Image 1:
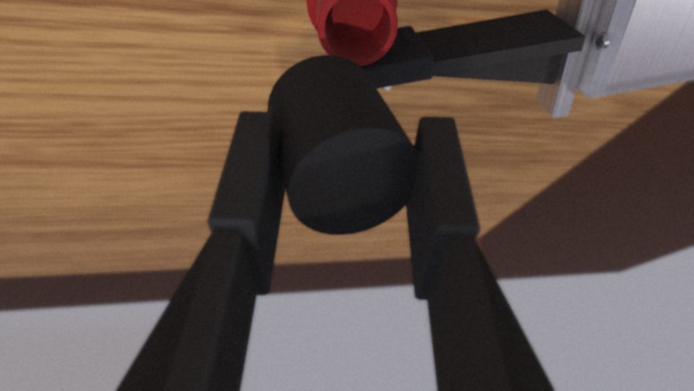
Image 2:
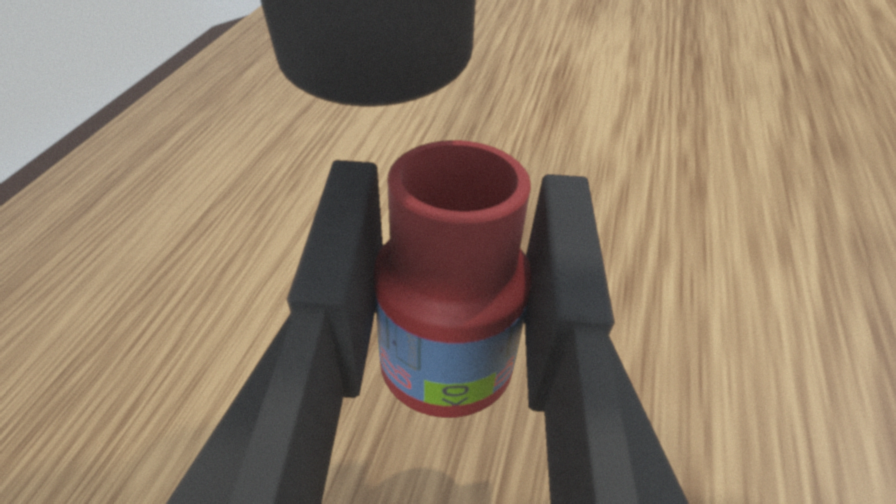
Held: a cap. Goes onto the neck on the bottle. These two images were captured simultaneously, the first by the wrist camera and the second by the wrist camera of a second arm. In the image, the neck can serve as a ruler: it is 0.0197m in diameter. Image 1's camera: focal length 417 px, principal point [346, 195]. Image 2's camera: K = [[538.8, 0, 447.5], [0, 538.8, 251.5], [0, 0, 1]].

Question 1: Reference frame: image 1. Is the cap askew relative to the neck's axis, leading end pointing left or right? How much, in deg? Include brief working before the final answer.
Leading end at [322, 107]
20 mm back along its center line: [343, 156]
If it were straight, that would be at [324, 159]
The difference has a component of 19.2 px right
At about 4.83 px/mm, that's 19.2 / 4.83 = 4.0 mm
Its back end leans asin(4.0 / 20) = 12° that way, so its leading end points left
So: 12° left
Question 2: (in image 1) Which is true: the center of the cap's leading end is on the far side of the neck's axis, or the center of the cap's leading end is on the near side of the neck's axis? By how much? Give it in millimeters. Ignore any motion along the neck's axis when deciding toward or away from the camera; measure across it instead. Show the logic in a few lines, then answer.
Image 1: leading end at [322, 107], neck at [357, 28]
Image 2: leading end at [375, 45], neck at [459, 175]
Let g be the gap along the axis, d the offset away from image 1's camera, and s the offset to the right in image 1
s ≈ -10.6 mm
In image 1 it looks 15.2 mm out along the axis: 0.38 g + 0.92 d + 0.12 s = 15.2
In image 2 it looks 16.6 mm out along the axis: 0.83 g + 0.01 d - 0.56 s = 16.6
Solving: g = 12.7 mm, d = 12.7 mm
So: 12.7 mm to the far side
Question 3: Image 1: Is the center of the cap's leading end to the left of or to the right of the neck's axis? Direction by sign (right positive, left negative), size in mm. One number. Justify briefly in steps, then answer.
Leading end at [322, 107], neck at [357, 28]
Gap along the axis ≈ 12.8 mm
Pushed straight on, it lands at [321, 81]
Its miss has a component of 41.9 px left
Scale that way ≈ 3.96 px/mm
Offset = 41.9 / 3.96 = 10.6 mm
So: -10.6
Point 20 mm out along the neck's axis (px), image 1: [365, 66]
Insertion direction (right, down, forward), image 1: [-0.06, -0.68, 0.73]
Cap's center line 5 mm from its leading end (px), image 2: [372, 10]
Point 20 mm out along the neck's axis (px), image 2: [469, 25]
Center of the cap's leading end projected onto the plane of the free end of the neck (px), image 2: [379, 130]
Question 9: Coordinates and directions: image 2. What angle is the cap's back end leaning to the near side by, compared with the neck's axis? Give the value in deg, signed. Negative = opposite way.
11
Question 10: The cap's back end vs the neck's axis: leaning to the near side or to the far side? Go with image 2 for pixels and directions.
Near side
